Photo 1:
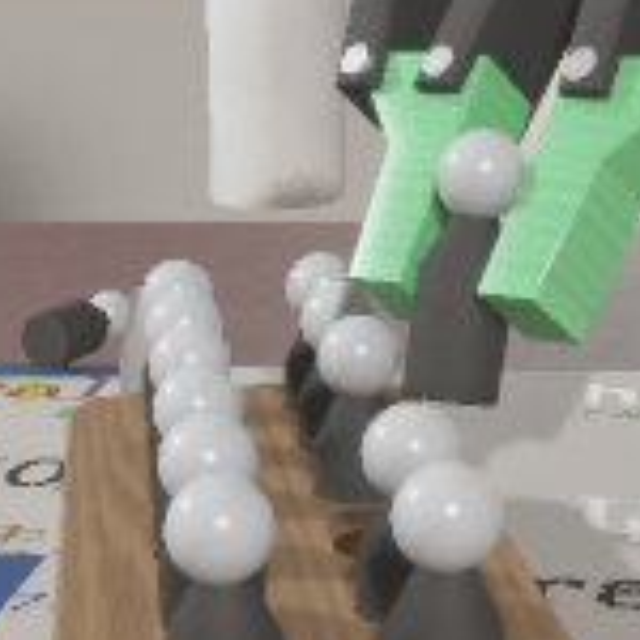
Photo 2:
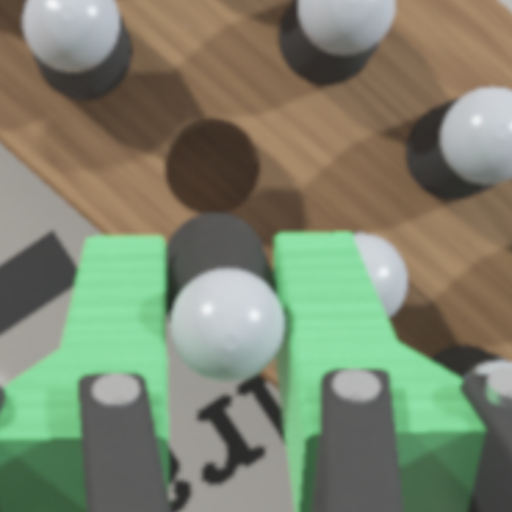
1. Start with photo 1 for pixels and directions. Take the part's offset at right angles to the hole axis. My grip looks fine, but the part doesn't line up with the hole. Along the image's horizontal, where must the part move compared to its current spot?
To the left of it.

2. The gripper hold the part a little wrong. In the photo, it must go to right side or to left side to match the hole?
Left side

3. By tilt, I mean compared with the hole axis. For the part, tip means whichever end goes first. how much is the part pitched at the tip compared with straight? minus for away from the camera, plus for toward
+11°

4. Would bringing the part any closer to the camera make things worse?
No

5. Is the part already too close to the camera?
No

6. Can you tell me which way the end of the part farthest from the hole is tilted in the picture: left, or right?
Right

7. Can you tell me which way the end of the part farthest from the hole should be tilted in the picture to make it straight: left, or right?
Left

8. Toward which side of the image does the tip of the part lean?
Left
